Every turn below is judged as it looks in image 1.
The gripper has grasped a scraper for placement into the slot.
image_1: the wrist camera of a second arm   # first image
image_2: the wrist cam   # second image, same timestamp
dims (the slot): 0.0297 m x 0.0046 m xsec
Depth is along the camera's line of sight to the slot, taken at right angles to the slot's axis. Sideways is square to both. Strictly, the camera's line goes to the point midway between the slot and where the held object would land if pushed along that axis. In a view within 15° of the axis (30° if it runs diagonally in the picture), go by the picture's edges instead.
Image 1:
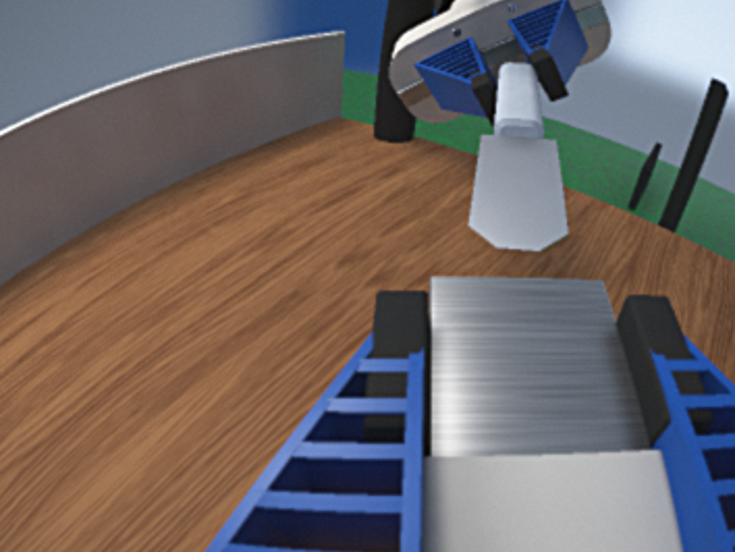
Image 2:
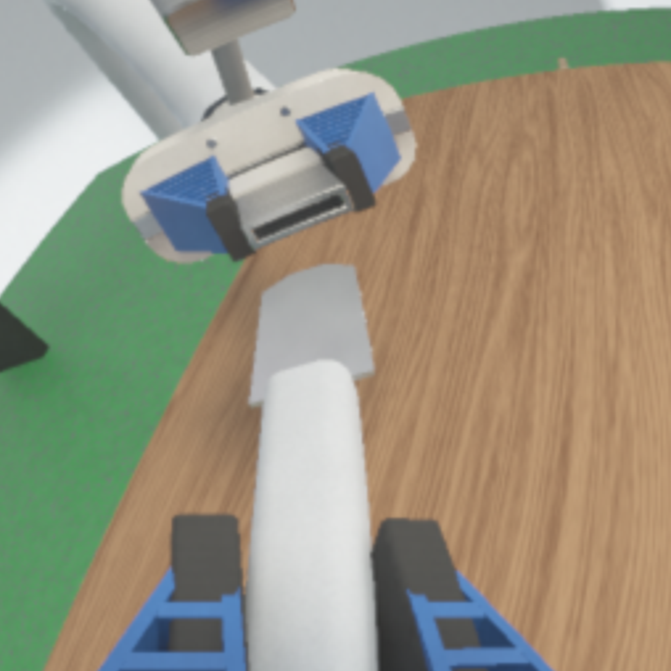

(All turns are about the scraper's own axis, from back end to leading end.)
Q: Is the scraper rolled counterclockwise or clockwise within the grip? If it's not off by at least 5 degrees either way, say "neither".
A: clockwise

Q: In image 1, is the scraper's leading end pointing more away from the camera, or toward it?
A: toward

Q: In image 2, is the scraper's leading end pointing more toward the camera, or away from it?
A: away
